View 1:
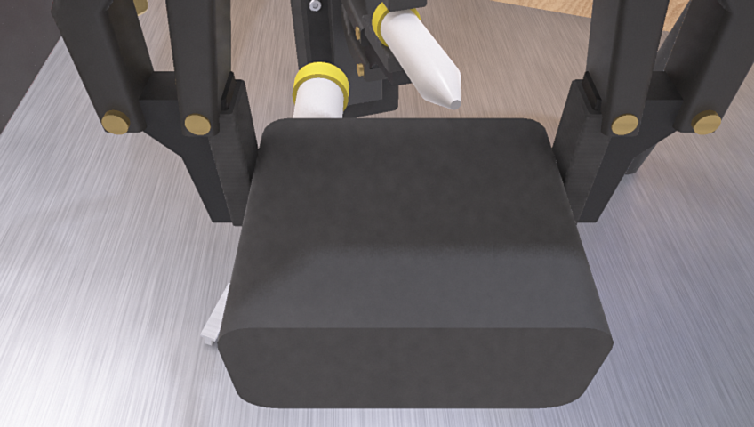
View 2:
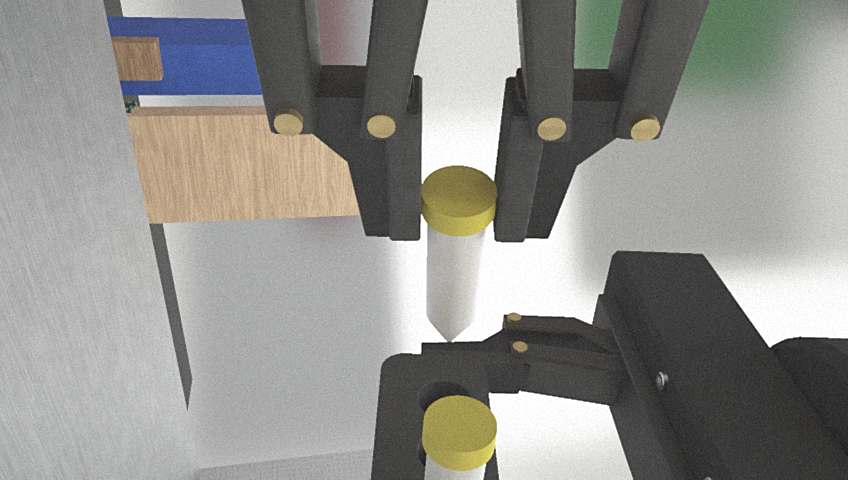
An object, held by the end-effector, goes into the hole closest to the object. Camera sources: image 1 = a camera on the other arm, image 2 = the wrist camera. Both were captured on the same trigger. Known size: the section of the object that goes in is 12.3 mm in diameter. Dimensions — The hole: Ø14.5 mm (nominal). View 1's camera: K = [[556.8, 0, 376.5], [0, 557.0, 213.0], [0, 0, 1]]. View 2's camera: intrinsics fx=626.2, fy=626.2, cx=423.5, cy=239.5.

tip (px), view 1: (455, 104)
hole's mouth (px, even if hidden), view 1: (461, 157)
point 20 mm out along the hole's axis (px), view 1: (453, 105)
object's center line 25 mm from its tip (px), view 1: (422, 58)
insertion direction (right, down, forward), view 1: [0.00, 0.74, -0.67]
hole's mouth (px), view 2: (445, 398)
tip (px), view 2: (449, 336)
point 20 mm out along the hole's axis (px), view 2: (451, 341)
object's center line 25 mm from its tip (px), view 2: (453, 274)
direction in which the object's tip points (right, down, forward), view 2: [-0.01, 0.67, 0.74]
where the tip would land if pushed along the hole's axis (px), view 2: (442, 396)
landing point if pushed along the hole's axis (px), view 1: (464, 159)

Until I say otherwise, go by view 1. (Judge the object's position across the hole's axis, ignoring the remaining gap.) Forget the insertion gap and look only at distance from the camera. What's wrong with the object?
Too far from the camera.

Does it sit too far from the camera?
Yes.

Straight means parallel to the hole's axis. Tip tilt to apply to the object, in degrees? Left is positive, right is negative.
+17°

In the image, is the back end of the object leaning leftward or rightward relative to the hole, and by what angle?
Leftward, 17°

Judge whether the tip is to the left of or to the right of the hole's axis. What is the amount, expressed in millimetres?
0.6 mm right
